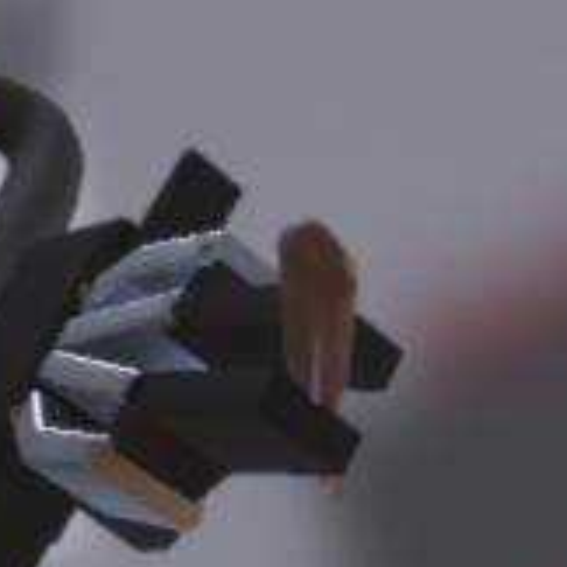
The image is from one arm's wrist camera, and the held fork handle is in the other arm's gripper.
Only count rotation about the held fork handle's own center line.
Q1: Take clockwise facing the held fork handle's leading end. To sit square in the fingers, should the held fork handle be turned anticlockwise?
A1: Yes

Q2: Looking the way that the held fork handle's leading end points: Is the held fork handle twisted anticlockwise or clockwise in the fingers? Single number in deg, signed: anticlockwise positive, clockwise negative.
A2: 29

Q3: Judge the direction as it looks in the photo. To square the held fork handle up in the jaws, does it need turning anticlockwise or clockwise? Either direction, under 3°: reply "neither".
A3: Anticlockwise

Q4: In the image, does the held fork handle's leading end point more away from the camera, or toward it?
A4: Toward

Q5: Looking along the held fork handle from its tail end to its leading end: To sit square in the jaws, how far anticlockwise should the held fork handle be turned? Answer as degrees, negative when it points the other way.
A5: -29
